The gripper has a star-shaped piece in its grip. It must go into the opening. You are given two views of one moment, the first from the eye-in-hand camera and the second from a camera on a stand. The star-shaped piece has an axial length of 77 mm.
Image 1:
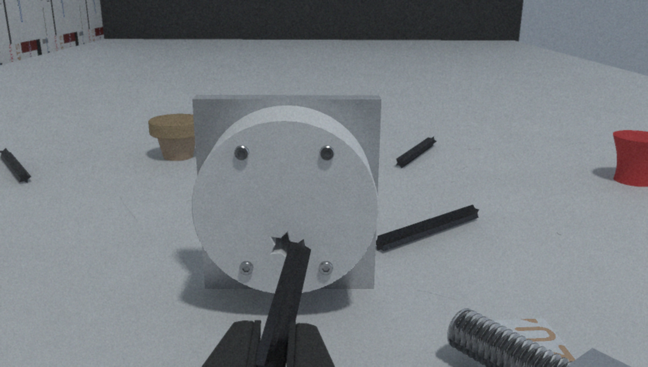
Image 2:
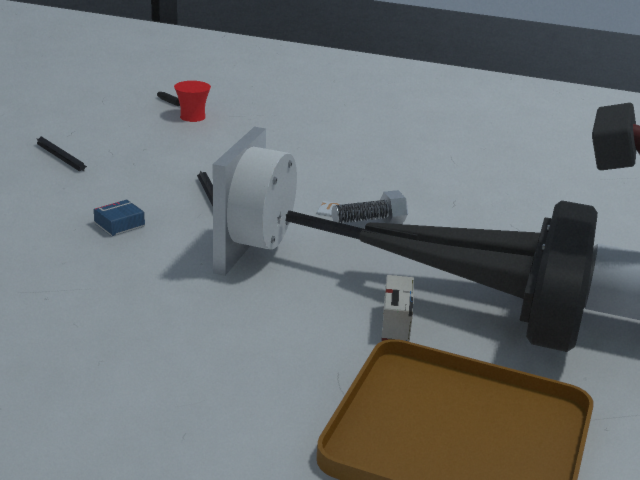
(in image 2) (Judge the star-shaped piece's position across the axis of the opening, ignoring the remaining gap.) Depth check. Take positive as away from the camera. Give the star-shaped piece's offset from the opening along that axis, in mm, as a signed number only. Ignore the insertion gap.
+6
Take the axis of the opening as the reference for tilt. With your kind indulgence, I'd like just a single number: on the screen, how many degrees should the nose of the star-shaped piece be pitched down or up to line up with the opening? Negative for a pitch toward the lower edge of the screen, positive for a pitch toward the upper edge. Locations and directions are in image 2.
-3°
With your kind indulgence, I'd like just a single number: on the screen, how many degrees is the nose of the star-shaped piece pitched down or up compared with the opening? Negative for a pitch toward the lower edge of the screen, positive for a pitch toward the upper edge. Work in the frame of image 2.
+3°
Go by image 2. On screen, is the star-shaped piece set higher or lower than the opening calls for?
higher
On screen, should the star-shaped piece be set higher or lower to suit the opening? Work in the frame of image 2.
lower
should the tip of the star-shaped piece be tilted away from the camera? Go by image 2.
no
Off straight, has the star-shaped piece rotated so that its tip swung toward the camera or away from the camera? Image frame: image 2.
Away from the camera
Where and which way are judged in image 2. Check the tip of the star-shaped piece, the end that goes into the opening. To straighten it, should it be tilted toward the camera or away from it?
Toward the camera
